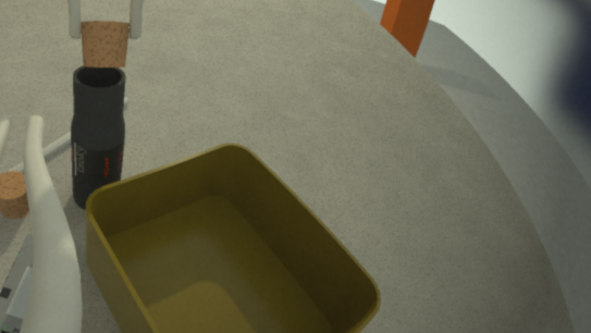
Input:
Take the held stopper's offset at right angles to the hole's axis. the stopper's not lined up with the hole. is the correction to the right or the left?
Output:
to the left
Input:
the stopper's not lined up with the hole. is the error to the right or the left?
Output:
to the right
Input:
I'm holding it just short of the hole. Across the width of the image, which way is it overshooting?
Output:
To the right.
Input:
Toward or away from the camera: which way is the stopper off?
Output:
Toward the camera
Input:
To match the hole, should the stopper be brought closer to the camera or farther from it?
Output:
Farther
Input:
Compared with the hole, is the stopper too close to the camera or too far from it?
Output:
Too close
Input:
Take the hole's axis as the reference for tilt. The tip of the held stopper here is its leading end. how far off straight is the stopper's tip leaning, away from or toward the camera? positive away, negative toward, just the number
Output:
-26°
